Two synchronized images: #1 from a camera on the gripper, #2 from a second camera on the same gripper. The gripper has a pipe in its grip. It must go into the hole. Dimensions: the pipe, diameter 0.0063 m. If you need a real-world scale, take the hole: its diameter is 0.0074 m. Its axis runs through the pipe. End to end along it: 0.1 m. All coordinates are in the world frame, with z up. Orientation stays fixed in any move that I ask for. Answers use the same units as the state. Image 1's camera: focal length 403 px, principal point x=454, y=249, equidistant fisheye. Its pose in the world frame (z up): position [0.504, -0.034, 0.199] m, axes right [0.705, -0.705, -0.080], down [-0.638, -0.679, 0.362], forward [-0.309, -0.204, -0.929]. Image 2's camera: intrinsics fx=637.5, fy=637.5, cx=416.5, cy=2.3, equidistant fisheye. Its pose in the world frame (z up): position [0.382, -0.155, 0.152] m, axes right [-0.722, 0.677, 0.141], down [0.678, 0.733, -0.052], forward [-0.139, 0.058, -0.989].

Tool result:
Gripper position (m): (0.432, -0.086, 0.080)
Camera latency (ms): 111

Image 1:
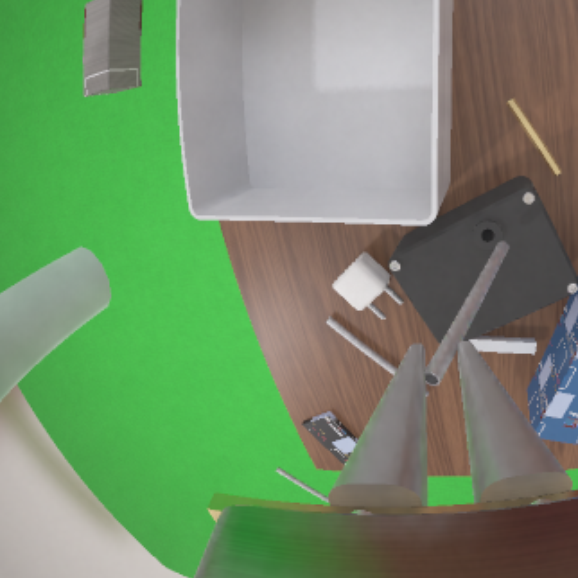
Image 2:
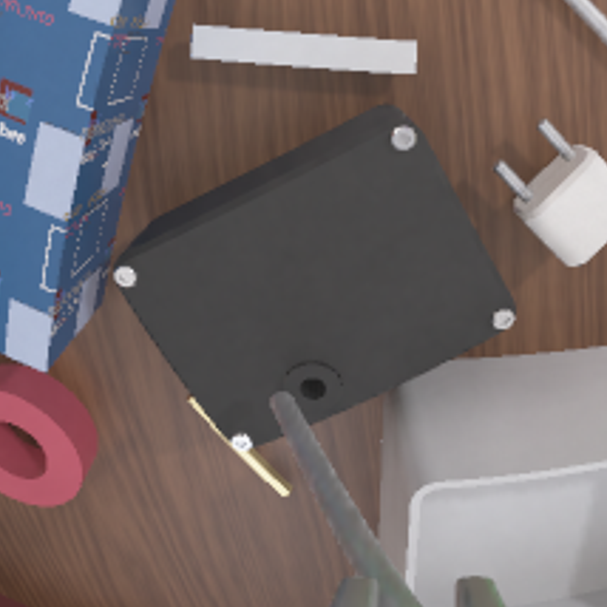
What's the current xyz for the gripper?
(0.432, -0.086, 0.080)

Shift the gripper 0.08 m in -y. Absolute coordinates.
(0.432, -0.166, 0.080)

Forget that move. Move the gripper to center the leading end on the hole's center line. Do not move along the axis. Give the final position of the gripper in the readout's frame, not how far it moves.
(0.428, -0.079, 0.080)
